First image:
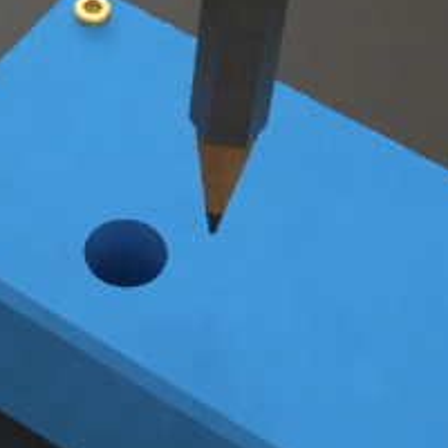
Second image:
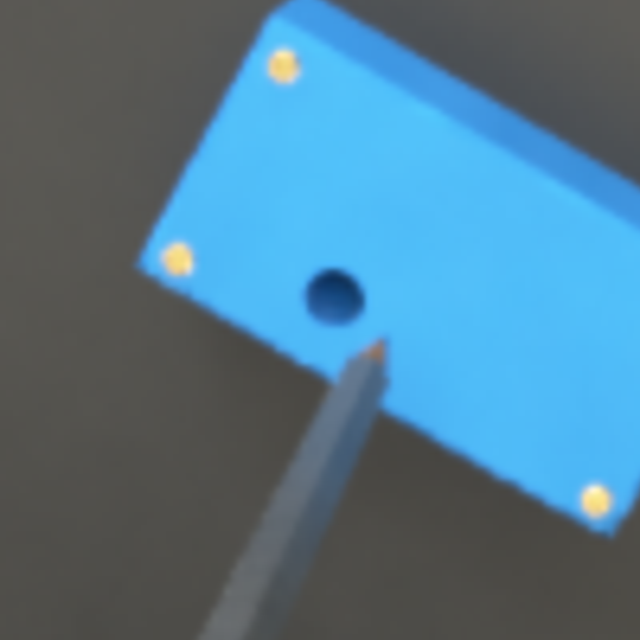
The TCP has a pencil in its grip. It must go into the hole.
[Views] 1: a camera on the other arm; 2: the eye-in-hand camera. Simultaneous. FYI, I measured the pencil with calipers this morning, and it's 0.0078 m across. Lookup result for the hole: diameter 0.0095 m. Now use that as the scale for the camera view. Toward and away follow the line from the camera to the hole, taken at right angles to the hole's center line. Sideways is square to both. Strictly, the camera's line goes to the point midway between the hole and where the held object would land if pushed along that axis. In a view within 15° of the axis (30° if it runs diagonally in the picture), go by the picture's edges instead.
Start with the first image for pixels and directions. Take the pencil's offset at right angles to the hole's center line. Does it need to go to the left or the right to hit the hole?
left
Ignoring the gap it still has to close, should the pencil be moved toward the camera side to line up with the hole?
No
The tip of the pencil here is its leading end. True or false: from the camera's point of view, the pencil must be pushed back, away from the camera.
True
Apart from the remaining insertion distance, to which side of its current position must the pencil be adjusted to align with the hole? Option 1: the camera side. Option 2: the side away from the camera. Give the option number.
2
